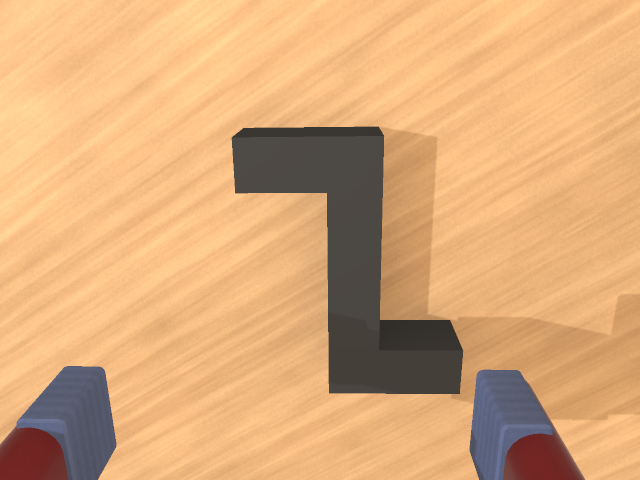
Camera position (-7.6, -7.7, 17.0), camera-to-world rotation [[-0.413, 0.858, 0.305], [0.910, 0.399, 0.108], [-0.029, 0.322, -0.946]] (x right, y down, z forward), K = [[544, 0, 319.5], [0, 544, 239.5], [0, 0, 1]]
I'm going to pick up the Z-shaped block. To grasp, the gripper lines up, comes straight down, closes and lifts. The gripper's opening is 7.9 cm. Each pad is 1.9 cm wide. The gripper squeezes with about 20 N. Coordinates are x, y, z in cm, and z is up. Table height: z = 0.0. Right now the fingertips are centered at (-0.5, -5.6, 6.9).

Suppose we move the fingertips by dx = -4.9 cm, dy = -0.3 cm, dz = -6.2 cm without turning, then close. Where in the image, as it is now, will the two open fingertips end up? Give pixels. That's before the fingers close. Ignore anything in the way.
(232, 153) and (497, 152)

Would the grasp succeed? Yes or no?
Yes

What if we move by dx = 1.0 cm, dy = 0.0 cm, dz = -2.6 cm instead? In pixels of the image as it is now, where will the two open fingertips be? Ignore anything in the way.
(137, 379) and (430, 382)

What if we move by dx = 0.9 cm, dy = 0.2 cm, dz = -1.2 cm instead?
(129, 409) and (450, 412)

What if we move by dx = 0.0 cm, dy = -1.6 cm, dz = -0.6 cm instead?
(56, 367) and (404, 370)

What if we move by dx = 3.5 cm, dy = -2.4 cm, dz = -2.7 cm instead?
(32, 412) and (312, 415)

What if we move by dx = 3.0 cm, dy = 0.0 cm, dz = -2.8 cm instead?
(118, 429) and (395, 432)
